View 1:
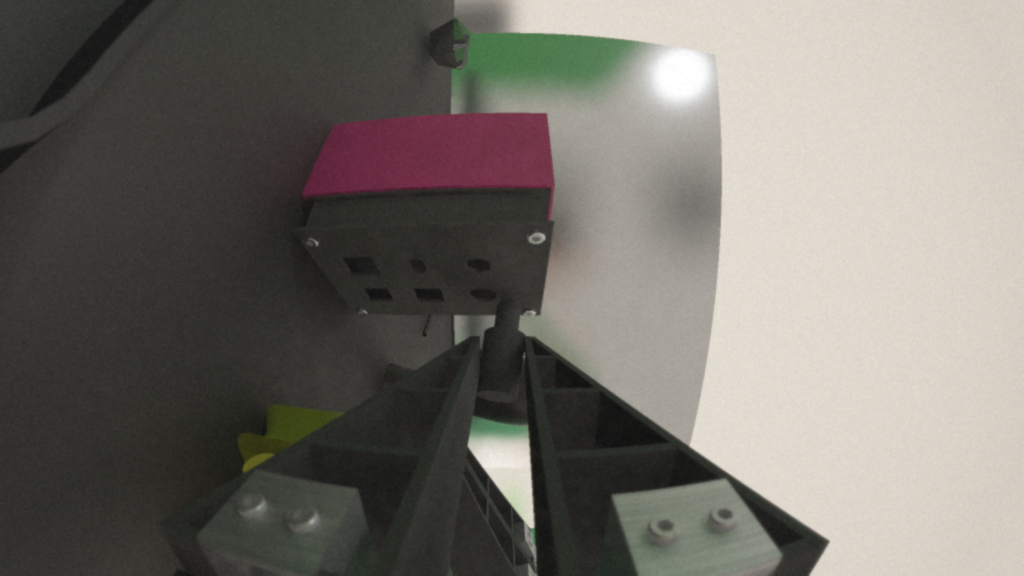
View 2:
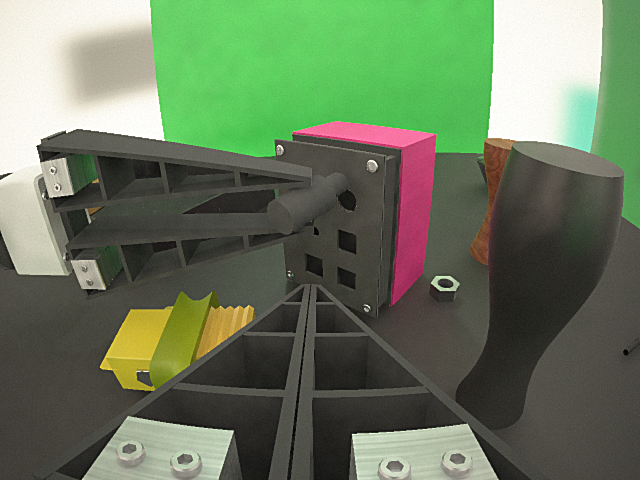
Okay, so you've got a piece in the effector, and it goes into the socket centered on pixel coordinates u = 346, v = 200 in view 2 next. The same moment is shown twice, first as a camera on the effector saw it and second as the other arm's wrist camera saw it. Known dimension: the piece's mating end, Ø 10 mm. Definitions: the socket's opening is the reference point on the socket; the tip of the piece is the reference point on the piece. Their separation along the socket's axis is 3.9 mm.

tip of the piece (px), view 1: (509, 303)
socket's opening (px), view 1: (482, 295)
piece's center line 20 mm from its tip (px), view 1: (503, 348)
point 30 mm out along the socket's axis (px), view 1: (479, 364)
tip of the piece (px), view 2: (341, 180)
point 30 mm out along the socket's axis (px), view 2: (306, 222)
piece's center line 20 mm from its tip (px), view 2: (313, 197)
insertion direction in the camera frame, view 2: [0.63, -0.39, 0.67]
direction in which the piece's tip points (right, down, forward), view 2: [0.65, -0.47, 0.59]
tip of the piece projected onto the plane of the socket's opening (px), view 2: (346, 178)
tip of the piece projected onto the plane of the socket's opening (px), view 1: (509, 295)
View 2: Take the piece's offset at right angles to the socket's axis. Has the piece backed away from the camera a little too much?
No
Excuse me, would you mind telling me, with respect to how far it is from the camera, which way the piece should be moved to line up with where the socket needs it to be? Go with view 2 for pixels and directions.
Farther from the camera
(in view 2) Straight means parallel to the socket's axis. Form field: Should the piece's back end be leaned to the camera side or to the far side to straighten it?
The back end should be leaned 6° to the camera side.
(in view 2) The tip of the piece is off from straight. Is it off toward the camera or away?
toward
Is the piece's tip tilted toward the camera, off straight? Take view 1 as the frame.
No.
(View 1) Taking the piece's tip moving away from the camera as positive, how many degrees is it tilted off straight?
2°
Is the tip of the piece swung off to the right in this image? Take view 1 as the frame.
Yes.
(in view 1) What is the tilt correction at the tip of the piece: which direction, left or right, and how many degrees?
Left, 7°
